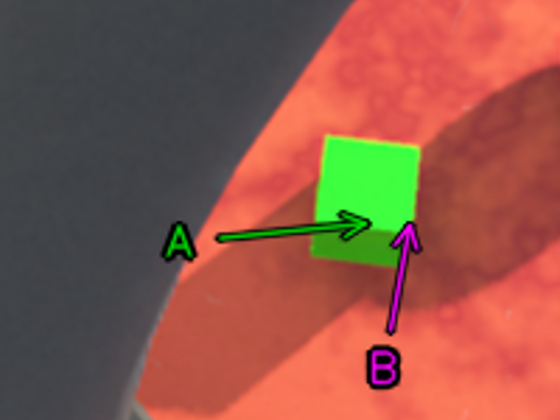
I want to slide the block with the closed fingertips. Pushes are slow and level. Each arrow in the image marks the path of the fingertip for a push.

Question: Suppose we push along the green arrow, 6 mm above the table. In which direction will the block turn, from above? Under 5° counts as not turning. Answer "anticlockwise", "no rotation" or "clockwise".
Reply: anticlockwise
